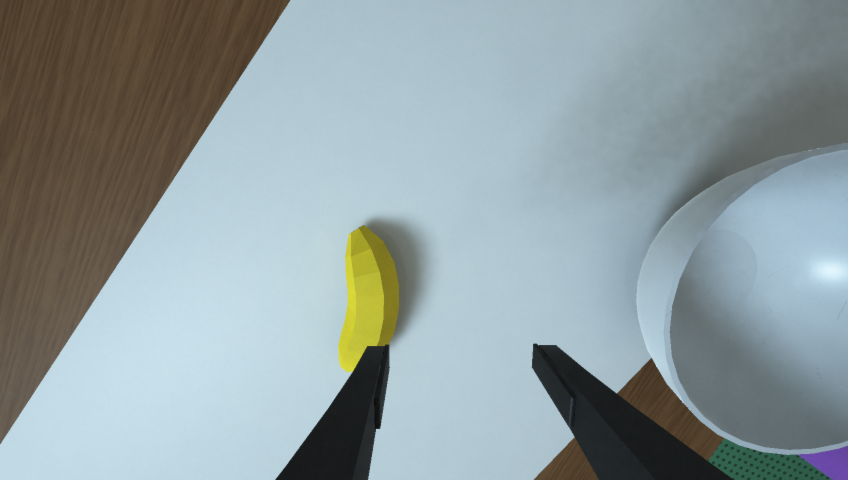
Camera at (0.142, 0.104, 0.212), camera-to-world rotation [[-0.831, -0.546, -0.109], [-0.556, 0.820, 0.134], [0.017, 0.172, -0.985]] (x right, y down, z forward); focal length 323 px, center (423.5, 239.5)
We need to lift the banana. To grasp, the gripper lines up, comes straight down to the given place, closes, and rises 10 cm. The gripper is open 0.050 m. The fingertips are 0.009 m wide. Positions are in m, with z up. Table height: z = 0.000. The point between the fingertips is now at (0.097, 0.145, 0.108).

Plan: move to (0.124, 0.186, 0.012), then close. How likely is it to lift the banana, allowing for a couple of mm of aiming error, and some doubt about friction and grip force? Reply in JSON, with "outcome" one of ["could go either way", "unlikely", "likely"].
{"outcome": "likely"}

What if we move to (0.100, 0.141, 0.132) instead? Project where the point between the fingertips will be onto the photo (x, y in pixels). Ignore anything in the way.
(473, 385)

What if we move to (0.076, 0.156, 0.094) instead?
(484, 384)

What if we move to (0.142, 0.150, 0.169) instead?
(253, 441)

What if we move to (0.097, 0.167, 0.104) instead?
(426, 394)
